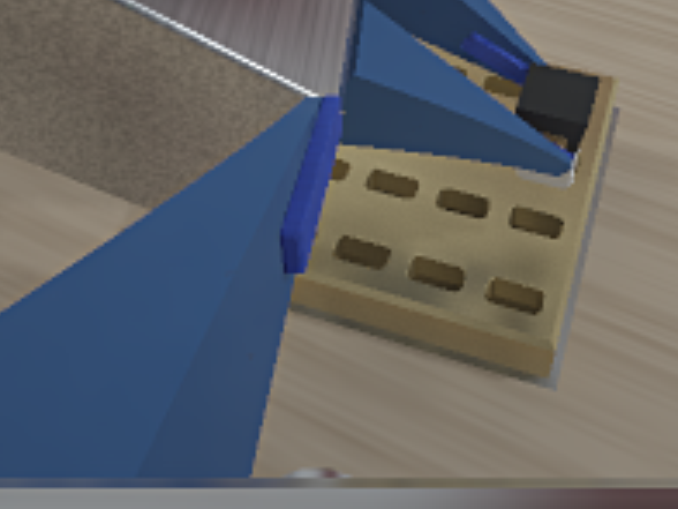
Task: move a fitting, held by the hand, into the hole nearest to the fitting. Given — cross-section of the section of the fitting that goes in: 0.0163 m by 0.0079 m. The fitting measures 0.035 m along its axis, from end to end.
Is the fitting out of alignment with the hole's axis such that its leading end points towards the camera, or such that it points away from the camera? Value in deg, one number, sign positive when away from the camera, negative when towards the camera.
0

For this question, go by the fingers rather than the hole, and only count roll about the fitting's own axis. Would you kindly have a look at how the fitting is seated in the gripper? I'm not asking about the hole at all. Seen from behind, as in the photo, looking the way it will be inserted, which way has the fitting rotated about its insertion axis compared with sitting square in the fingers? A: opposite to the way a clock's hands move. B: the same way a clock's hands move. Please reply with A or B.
B

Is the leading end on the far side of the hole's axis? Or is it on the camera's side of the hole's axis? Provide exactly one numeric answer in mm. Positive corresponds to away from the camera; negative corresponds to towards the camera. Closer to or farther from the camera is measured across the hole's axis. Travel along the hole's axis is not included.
0

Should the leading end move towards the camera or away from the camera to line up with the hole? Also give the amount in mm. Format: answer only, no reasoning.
0 mm

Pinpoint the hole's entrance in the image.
[535, 221]

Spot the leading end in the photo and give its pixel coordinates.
[544, 174]

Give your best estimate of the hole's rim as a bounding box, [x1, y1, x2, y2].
[506, 204, 564, 239]

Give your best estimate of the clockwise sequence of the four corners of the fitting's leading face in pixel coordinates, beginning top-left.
[522, 158], [573, 170], [568, 190], [516, 177]

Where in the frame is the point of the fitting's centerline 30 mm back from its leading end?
[556, 104]

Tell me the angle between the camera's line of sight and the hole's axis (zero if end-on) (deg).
35 deg

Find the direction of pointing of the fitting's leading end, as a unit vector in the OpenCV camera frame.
[-0.02, 0.67, 0.75]

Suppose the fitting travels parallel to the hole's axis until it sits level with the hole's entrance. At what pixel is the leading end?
[536, 221]

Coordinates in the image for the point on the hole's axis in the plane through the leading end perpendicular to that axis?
[544, 174]
